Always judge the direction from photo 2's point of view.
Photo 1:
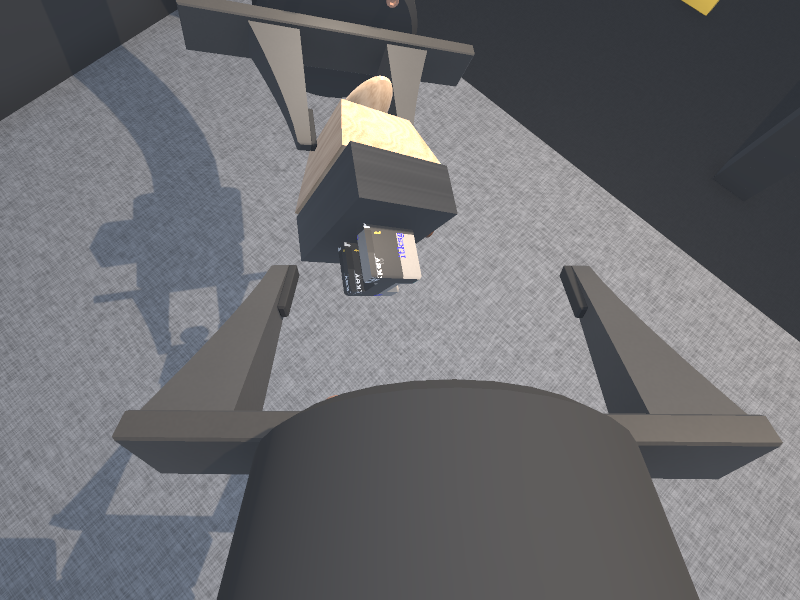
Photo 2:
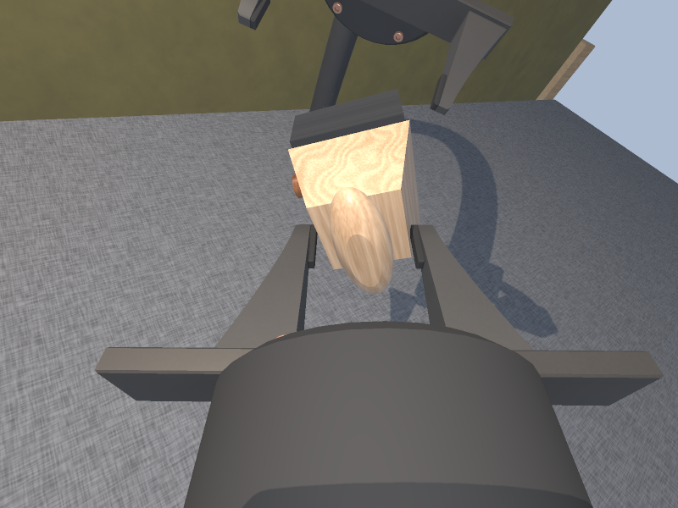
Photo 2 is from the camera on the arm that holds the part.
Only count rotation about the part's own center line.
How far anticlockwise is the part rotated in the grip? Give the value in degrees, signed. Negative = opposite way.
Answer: 14
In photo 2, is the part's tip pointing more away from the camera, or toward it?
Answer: Away
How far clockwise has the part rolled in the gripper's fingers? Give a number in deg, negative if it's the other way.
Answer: -14
